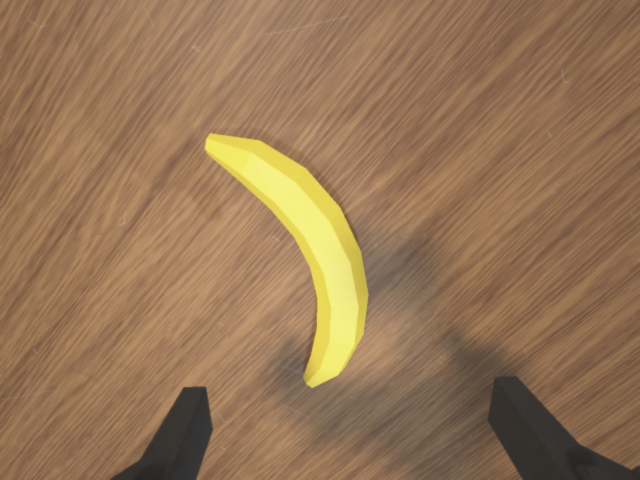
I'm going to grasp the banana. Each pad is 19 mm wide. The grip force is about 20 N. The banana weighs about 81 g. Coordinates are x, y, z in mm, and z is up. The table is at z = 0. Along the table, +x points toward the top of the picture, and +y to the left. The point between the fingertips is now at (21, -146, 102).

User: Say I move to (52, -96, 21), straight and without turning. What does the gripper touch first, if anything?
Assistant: The banana

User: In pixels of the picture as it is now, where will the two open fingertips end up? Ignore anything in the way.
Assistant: (154, 247) and (334, 242)
